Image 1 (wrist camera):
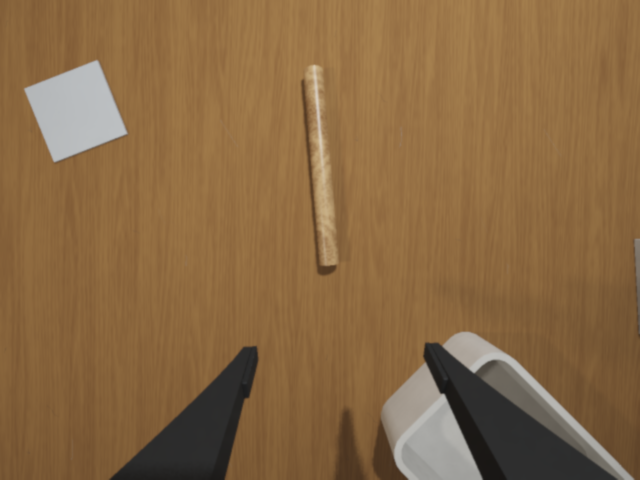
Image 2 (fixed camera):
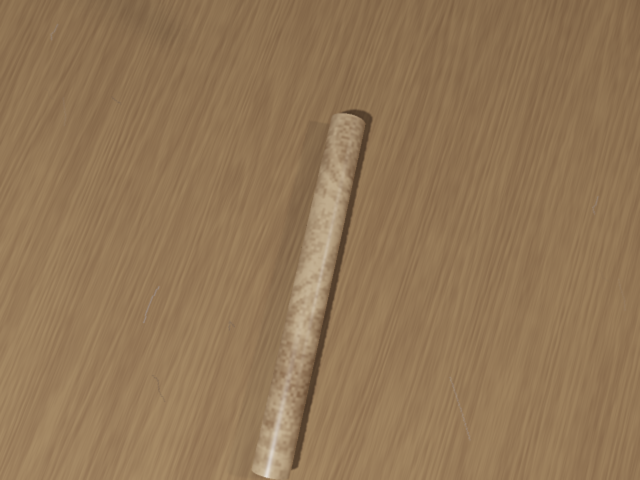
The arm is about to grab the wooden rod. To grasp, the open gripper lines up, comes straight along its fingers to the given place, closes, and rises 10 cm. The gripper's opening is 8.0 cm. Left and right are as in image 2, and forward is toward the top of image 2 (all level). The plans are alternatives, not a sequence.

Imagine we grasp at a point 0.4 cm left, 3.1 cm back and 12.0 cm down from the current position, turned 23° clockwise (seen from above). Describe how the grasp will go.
It slips out as the fingers close.

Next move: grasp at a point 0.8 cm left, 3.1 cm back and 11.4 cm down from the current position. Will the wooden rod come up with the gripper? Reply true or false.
false

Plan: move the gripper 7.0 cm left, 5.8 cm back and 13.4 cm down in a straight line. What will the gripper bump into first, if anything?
The wooden rod

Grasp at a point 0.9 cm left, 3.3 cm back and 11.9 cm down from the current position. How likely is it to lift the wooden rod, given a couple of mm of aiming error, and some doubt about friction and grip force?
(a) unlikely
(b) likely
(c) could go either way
c

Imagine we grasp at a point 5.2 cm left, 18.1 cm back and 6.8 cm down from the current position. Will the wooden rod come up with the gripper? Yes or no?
No

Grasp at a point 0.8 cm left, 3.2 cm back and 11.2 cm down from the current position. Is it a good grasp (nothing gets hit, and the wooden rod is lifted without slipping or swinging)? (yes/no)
no
